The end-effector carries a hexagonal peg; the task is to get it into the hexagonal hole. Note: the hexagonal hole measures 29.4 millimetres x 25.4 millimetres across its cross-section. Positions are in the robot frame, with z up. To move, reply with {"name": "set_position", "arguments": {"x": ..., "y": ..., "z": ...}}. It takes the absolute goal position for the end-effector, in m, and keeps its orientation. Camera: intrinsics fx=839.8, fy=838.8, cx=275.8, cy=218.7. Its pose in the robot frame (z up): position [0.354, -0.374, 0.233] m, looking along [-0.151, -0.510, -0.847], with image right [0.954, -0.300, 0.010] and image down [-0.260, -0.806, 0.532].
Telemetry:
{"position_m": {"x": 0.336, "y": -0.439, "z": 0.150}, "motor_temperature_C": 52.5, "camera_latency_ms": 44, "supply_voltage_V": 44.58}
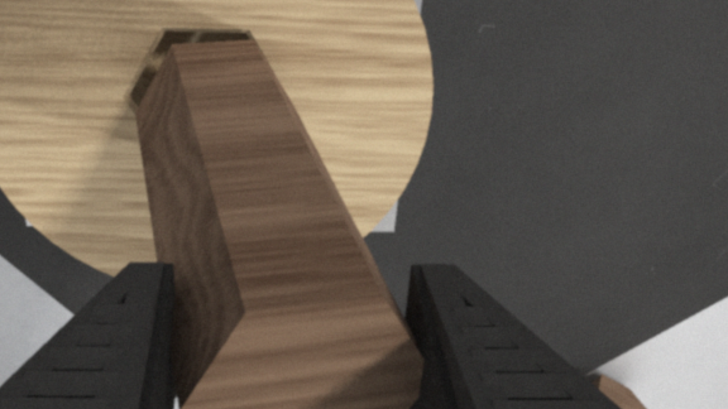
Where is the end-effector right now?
{"x": 0.336, "y": -0.439, "z": 0.150}
